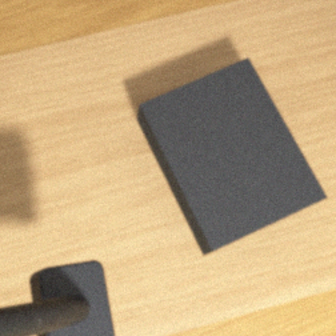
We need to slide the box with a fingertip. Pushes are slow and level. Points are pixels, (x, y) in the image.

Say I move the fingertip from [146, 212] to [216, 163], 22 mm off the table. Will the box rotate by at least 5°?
No
